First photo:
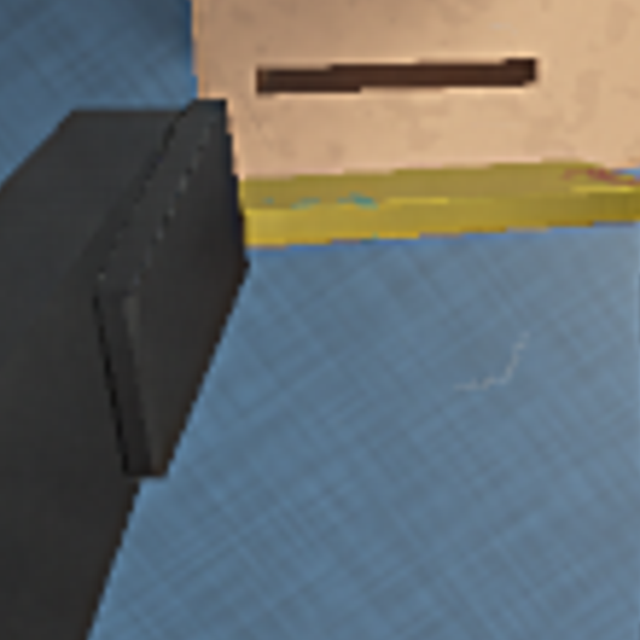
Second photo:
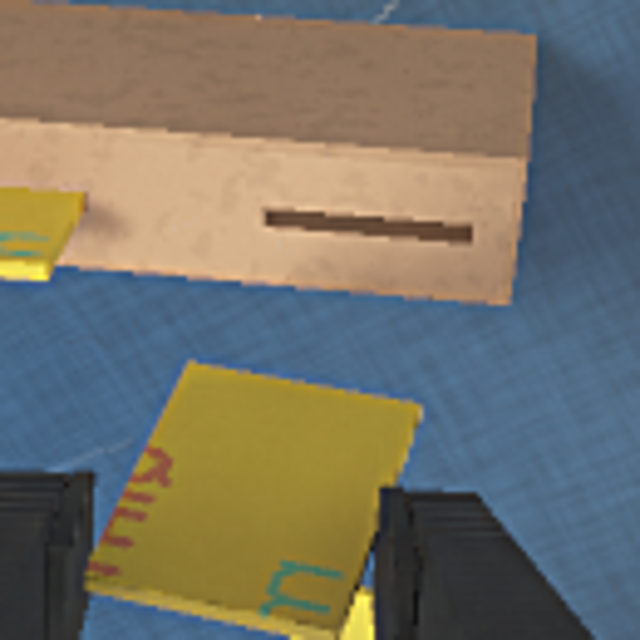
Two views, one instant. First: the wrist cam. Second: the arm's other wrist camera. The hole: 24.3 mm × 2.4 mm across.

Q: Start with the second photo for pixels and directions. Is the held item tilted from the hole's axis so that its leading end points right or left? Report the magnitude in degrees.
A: 6° right

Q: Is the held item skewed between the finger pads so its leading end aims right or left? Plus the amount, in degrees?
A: 15° right

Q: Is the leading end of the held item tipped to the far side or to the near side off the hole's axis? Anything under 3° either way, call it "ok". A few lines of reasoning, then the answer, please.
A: Leading end at (303, 389)
30 mm back along its center line: (214, 595)
If it were straight, that would be at (261, 557)
The difference has a component of 53.6 px to the far side
At about 9.07 px/mm, that's 53.6 / 9.07 = 5.9 mm
Its back end leans asin(5.9 / 30) = 11° that way, so its leading end points to the near side
Answer: near side

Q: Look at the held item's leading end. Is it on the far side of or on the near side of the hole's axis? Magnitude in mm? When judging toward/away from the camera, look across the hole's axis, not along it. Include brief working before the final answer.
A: Leading end at (303, 389), hole at (367, 226)
Gap along the axis ≈ 39.2 mm
Pushed straight in, it lands at (345, 224)
Its miss has a component of 3.3 px to the far side
Scale that way ≈ 7.89 px/mm
Offset = 3.3 / 7.89 = 0.4 mm
Answer: 0.4 mm to the far side
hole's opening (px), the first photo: (398, 76)
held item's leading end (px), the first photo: (409, 183)
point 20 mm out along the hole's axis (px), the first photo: (386, 126)
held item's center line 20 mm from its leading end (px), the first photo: (438, 202)
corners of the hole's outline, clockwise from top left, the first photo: (255, 67), (537, 58), (538, 85), (257, 95)
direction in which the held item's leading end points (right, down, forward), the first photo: [-0.26, -0.05, 0.97]
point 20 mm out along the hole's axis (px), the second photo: (349, 304)
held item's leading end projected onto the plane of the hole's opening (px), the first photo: (428, 75)
